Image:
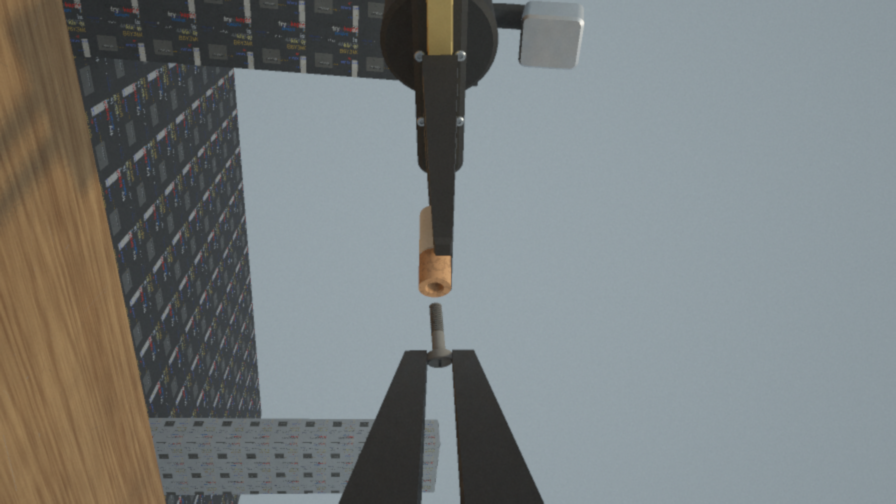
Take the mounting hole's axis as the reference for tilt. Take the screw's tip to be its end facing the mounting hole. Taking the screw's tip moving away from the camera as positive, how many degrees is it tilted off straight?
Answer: -5°
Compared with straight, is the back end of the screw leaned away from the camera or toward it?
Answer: Away from the camera
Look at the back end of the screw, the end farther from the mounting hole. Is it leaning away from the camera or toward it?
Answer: Away
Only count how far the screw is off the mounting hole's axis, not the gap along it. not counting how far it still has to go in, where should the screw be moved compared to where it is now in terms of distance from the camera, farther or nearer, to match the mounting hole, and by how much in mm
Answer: farther, 4 mm
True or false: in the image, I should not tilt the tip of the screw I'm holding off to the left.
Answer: True
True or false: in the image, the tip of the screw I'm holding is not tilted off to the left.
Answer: False
